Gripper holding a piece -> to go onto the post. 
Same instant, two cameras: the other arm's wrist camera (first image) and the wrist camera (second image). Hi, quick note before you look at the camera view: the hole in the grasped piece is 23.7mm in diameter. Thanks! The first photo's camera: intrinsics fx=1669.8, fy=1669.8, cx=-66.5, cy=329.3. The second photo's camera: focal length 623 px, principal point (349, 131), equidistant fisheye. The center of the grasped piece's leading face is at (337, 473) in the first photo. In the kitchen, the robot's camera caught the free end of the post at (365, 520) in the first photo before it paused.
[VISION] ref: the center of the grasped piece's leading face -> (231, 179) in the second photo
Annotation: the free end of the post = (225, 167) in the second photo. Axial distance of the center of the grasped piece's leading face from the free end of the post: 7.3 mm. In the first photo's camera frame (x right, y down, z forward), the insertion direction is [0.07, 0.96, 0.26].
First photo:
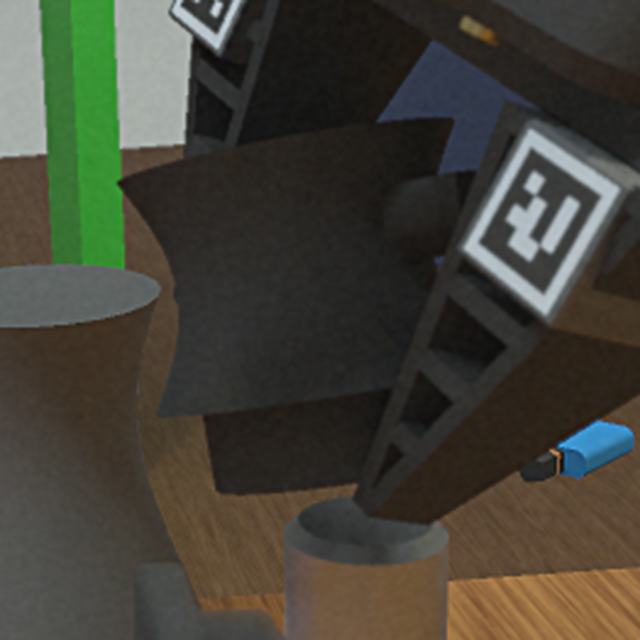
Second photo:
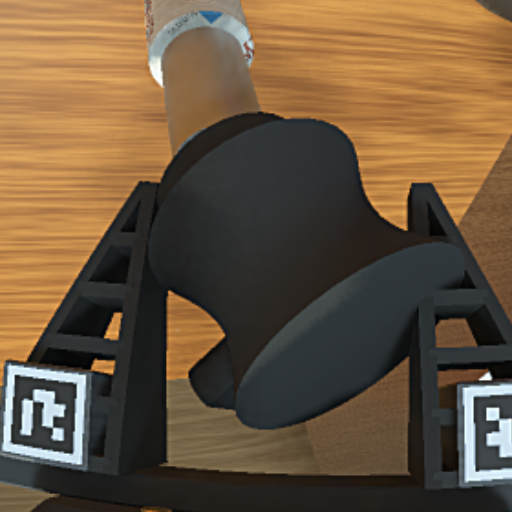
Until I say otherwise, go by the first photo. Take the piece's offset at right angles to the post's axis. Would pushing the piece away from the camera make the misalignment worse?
No
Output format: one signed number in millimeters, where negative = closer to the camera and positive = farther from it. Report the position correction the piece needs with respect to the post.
1.4
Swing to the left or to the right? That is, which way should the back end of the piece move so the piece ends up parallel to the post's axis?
Right
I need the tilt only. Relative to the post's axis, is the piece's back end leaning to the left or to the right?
Left
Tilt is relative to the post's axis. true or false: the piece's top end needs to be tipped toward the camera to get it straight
true
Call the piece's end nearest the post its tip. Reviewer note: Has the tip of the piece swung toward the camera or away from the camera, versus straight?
The tip has swung 15° toward the camera.
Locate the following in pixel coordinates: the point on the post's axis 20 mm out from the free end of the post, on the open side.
(365, 381)
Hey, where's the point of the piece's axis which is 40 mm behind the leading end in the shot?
(287, 184)
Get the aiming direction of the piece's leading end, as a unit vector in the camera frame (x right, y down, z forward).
[0.17, 0.99, -0.02]
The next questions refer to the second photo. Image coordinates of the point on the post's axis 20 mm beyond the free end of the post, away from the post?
(242, 241)
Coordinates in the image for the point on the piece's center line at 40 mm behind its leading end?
(343, 327)
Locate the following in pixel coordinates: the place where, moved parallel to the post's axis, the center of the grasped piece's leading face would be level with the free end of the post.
(226, 154)
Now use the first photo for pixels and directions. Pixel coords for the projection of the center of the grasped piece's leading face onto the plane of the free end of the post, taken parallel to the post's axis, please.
(337, 523)
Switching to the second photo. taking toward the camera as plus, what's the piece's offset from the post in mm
+3.9 mm
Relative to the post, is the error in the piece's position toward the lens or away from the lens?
Toward the lens
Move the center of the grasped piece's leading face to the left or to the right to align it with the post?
Left
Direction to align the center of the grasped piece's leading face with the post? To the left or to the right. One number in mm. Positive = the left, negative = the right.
+0.8
